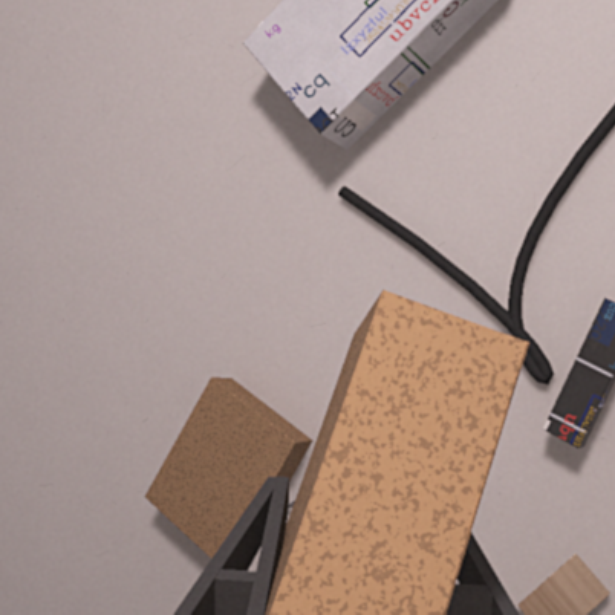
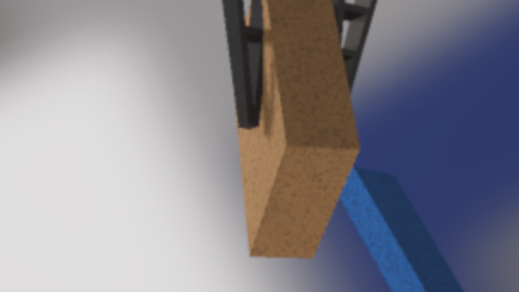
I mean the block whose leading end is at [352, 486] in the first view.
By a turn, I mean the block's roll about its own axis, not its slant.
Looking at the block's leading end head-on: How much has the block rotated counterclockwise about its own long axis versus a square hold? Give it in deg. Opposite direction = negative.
17

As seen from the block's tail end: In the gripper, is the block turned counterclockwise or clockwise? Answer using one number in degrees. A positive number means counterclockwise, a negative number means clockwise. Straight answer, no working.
-17

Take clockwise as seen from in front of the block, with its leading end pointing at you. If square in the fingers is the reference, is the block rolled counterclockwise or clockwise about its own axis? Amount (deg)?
counterclockwise, 17°

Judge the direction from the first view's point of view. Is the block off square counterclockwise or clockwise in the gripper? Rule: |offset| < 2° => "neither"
clockwise
